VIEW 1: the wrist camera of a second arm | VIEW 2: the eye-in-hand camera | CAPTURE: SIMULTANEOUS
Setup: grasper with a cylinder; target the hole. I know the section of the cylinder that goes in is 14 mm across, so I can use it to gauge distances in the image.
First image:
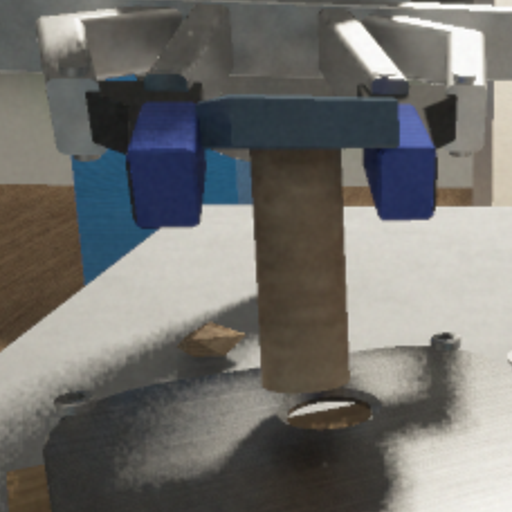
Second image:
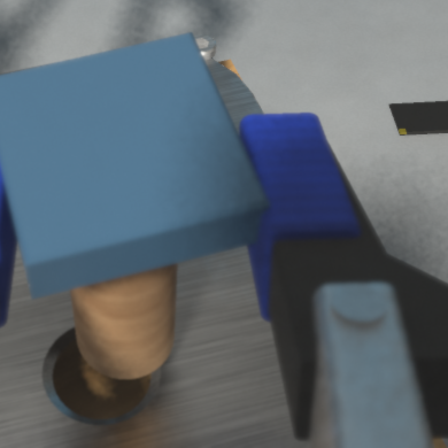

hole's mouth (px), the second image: [101, 370]
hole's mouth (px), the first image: [329, 407]
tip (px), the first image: [306, 381]
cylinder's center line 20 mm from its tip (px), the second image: [121, 260]
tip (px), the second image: [125, 333]
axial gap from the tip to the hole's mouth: 6 mm
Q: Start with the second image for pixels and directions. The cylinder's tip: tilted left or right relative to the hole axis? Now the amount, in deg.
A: 0°
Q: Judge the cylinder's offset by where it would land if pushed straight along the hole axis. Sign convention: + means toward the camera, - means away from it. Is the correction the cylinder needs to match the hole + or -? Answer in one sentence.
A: The correction is +.
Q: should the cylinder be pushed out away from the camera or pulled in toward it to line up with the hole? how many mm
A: pulled in toward the camera, 2 mm
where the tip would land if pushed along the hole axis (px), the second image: [126, 356]
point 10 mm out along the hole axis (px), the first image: [327, 352]
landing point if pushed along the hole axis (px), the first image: [308, 415]
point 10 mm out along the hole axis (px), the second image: [98, 331]
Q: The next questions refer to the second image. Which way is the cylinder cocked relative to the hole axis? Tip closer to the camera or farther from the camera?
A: farther
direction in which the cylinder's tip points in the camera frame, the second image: [0.06, 0.62, 0.79]
